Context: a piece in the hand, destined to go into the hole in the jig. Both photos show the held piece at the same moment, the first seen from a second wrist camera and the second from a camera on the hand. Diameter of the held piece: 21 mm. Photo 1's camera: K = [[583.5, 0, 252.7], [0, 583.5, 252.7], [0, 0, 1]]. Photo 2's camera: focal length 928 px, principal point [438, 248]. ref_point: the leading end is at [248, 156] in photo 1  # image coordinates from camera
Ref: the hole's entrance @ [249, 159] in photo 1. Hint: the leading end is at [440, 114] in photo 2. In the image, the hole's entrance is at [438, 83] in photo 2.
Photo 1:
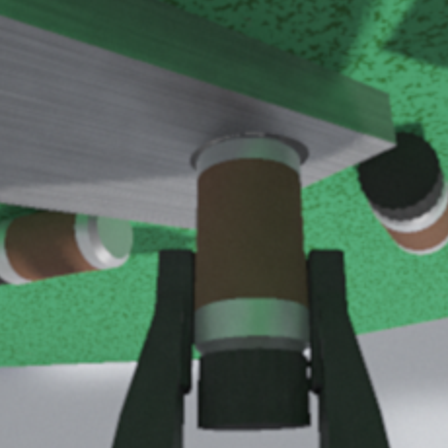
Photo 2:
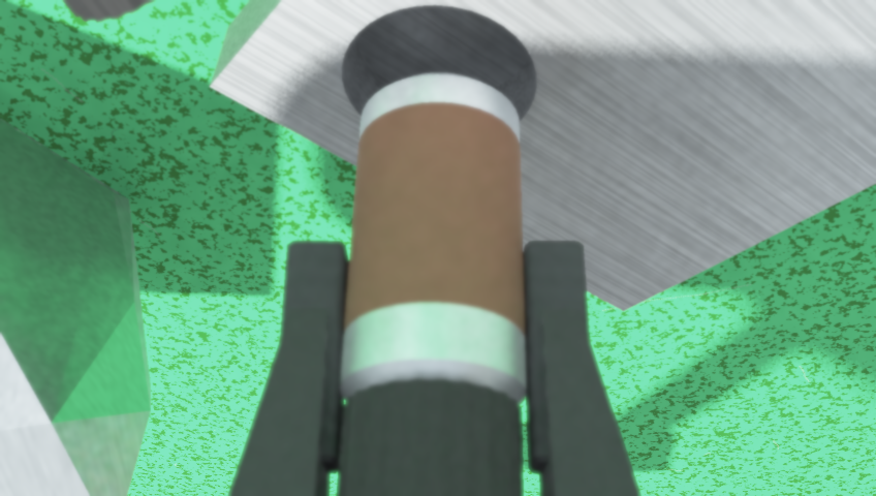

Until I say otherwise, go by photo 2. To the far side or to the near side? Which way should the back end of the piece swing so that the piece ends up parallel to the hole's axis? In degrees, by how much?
near side, 6°
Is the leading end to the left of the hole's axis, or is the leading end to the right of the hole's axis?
right
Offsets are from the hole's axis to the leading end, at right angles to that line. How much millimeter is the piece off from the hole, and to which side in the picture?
0.6 mm to the right
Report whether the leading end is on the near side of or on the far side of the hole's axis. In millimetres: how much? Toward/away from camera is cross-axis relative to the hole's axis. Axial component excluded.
far side, 4.5 mm
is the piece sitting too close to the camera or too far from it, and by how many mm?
too far from the camera, 4.5 mm
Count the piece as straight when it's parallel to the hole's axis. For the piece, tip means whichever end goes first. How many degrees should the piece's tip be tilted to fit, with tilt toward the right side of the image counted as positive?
3°
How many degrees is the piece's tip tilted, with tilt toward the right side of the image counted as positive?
-3°
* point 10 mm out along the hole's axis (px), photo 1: [252, 204]
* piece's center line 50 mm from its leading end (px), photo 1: [253, 407]
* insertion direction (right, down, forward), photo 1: [-0.07, -0.97, 0.24]
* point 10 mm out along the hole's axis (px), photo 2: [433, 139]
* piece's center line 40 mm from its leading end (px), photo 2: [432, 398]
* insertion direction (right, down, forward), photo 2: [0.07, -0.81, 0.58]
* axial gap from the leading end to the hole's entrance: 1.2 mm
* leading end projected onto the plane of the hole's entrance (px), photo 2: [440, 107]
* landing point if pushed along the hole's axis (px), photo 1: [248, 151]
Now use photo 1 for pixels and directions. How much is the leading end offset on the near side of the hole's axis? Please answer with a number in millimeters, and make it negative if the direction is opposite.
+4.6
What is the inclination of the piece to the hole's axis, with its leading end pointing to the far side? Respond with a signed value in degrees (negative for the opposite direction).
+7
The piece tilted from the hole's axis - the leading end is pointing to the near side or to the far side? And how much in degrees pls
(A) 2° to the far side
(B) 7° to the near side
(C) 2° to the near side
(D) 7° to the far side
D
